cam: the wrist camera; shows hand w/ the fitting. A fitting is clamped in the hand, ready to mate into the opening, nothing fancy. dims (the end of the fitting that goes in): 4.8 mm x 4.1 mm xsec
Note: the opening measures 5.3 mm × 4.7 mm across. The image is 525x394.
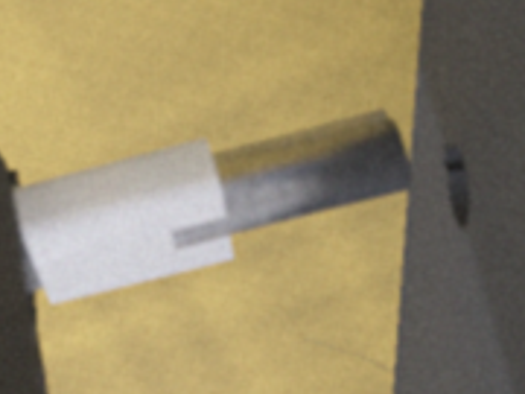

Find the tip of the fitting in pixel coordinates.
(400, 153)

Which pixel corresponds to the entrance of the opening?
(458, 186)

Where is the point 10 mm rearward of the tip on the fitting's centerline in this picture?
(215, 200)

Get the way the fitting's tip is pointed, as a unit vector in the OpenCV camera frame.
[0.96, -0.25, -0.15]

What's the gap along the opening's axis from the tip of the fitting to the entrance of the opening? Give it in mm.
3 mm

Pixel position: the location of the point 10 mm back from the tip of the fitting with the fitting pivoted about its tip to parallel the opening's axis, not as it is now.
(210, 174)

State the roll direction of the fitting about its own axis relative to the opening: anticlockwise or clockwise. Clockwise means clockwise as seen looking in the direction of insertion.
clockwise

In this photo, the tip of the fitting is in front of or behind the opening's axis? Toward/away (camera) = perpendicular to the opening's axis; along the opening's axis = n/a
in front

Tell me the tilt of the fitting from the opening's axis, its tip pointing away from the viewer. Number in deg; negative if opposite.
-1.1
